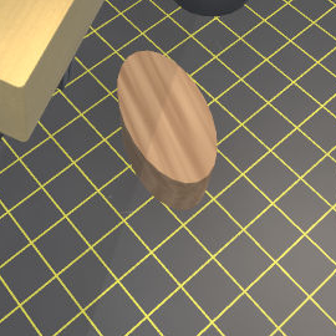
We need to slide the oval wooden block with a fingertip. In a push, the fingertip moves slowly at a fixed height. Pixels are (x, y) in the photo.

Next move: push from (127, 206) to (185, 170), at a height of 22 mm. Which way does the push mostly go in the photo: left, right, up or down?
right

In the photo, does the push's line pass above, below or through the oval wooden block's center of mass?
Below it

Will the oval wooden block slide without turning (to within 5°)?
No.
